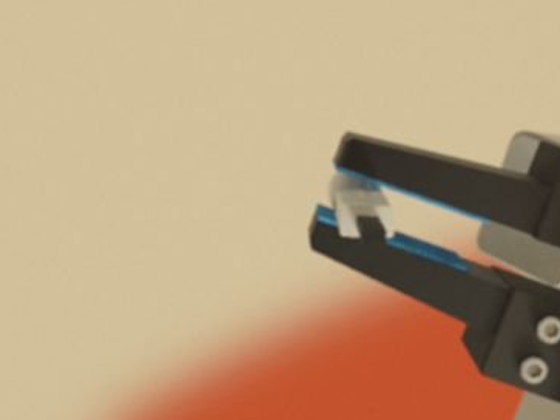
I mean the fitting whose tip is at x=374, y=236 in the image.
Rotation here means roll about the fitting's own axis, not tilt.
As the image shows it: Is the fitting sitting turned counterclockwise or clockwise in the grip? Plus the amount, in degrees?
Counterclockwise, 18°
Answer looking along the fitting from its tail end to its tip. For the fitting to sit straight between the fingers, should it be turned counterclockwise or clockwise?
Counterclockwise
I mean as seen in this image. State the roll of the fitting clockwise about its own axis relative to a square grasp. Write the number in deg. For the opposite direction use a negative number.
-18
